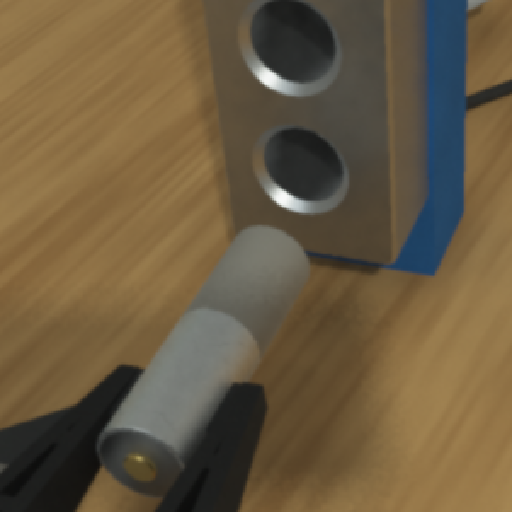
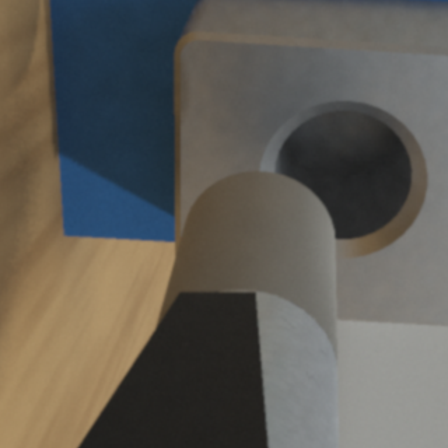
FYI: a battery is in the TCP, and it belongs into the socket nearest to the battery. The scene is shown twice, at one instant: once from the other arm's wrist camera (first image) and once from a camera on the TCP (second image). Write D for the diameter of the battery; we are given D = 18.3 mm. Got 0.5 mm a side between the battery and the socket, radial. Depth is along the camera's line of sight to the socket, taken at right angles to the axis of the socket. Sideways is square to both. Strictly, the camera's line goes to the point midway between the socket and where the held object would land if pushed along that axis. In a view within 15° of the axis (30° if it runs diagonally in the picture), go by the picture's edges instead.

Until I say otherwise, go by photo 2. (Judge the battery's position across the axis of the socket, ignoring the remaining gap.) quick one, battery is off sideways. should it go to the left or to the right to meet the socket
to the right

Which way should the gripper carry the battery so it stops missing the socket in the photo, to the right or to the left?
It should carry it to the right.

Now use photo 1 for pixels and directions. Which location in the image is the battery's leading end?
(271, 259)

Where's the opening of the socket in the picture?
(300, 170)

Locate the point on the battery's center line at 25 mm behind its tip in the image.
(227, 329)

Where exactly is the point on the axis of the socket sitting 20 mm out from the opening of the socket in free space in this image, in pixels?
(267, 219)

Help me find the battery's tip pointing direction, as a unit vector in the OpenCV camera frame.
[0.28, -0.64, 0.71]

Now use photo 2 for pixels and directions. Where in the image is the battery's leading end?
(259, 240)

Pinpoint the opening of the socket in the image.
(343, 182)

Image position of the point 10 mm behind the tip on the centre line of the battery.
(254, 278)

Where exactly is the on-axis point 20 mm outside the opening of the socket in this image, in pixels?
(345, 245)

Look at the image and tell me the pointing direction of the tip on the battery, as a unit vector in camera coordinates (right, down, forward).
[0.00, -0.48, 0.88]

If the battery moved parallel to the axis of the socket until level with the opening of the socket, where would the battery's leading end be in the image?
(267, 177)

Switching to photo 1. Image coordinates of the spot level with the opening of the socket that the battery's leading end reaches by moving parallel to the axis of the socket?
(303, 208)
